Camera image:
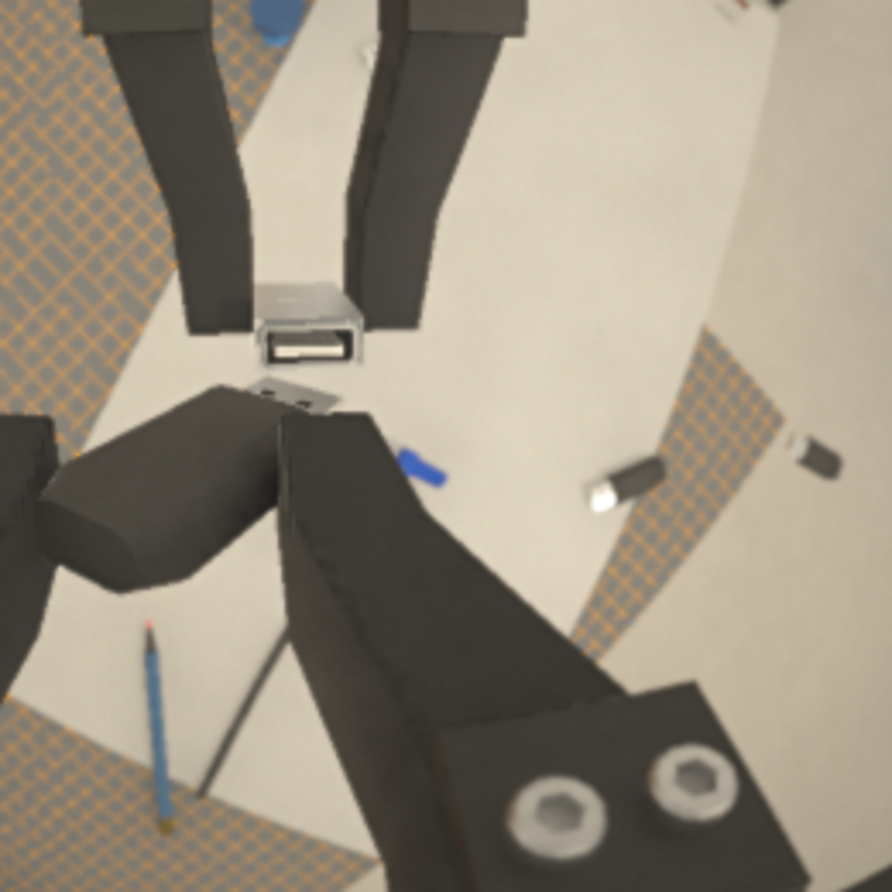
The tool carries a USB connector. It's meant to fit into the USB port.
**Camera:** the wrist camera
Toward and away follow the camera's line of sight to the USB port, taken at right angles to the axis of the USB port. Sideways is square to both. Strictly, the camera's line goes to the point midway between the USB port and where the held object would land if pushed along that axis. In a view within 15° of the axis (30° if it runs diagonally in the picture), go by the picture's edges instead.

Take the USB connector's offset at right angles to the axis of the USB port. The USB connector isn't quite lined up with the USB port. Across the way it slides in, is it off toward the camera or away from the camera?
away
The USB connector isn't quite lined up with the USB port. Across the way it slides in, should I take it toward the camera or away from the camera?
toward
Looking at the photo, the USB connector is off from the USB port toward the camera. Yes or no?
No
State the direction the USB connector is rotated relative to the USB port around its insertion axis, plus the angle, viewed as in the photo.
clockwise, 7.2°
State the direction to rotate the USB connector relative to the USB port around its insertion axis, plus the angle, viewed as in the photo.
counterclockwise, 7.2°
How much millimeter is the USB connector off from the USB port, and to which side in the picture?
3.5 mm to the left
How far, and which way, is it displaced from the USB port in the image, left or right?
3.5 mm left
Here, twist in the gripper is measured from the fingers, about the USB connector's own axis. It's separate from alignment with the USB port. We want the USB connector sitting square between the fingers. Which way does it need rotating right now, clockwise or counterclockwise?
It needs rotating counterclockwise, by 6.7°.
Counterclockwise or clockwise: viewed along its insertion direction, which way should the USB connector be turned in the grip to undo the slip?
It should be turned counterclockwise in the grip.
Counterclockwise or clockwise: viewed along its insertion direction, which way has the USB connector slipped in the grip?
It has slipped clockwise in the grip.
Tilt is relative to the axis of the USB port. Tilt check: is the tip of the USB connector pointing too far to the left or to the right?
right
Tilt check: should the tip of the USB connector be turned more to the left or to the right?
left
